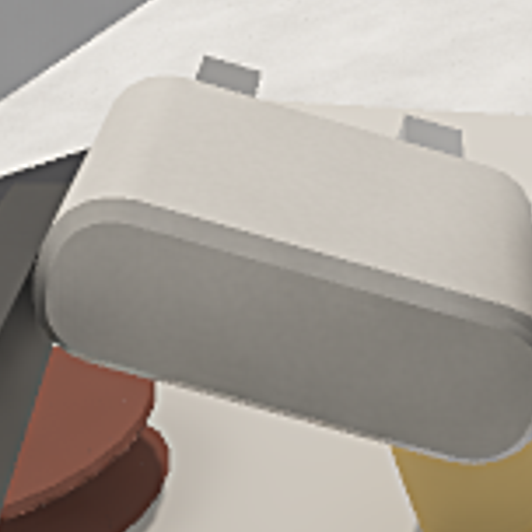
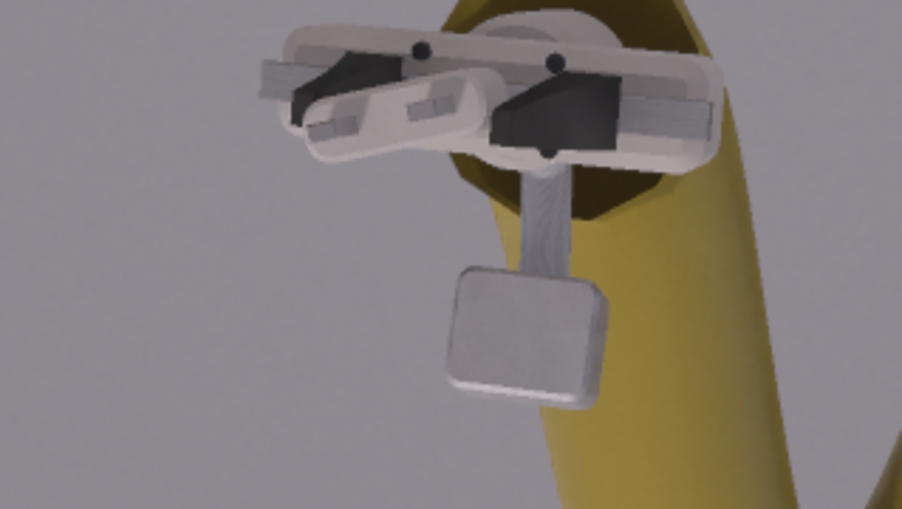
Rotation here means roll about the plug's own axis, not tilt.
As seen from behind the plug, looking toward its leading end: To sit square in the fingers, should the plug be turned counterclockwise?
yes
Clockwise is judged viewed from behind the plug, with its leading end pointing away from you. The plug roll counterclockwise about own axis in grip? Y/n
no
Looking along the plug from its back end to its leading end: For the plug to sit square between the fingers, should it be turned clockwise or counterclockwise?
counterclockwise
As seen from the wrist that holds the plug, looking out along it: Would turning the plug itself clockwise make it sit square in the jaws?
no
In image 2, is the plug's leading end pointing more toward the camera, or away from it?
toward
